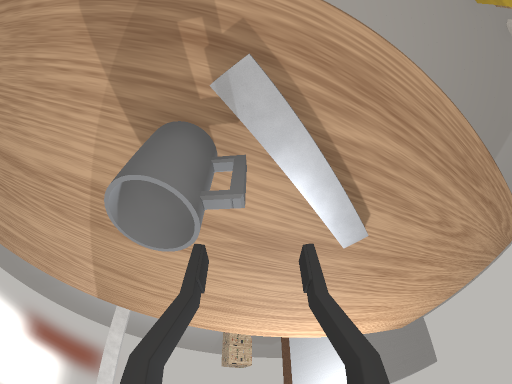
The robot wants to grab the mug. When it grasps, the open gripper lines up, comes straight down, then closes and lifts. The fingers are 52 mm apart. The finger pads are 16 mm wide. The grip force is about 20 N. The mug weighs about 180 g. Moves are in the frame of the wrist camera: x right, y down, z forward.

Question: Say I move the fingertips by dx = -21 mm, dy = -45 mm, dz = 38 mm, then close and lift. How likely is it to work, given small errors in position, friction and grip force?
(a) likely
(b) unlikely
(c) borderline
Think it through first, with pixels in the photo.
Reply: Open fingertips: (190, 177) and (261, 176)
Their height above the table: 49 mm
Way in: clear.
The fingers overlap it by 37 mm from their tips.
Width at the pads: 34 mm
Once gripped, the pads press on it head-on.
Weight: about 180 g
Center of mass: (177, 176), 37 mm horizontally from the middle of where it's gripped
The pads can hold that.
Answer: a
